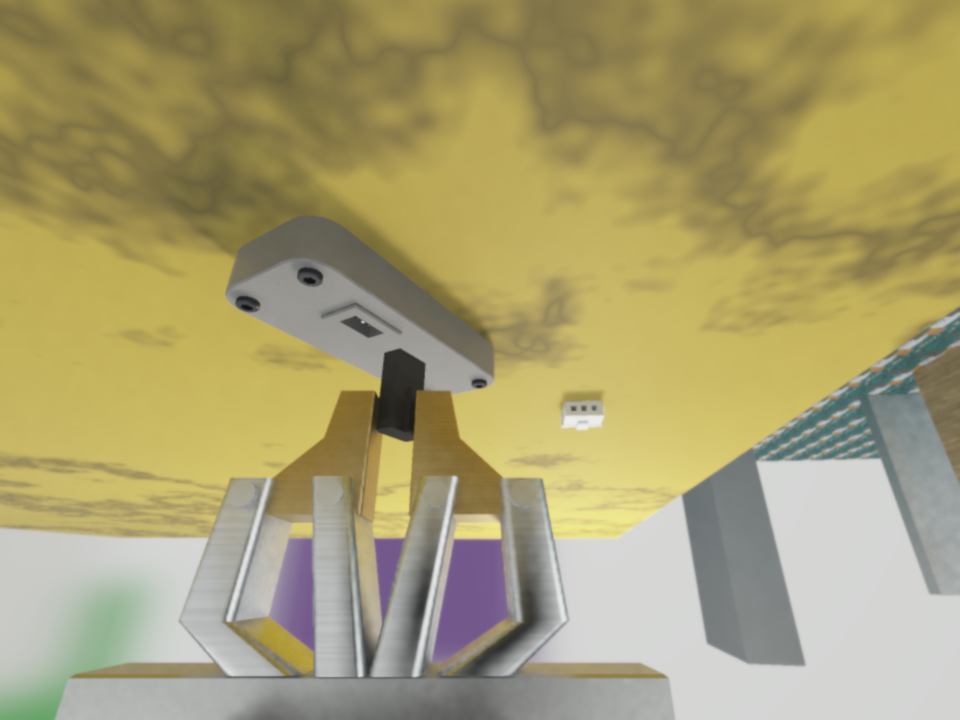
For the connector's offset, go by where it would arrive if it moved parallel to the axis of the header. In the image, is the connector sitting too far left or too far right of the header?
Right
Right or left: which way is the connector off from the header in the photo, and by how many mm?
Right, 10.5 mm
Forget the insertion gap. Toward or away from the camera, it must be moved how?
Away from the camera
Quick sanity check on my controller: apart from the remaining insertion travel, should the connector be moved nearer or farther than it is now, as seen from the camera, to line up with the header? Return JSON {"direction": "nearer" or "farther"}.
{"direction": "farther"}
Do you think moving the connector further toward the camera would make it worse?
Yes
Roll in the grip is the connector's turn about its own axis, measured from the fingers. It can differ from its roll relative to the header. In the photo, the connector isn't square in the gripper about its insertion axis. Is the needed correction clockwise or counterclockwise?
Clockwise
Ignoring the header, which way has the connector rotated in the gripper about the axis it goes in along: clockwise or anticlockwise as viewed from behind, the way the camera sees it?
anticlockwise
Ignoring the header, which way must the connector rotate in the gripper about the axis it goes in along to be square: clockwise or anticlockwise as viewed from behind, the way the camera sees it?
clockwise
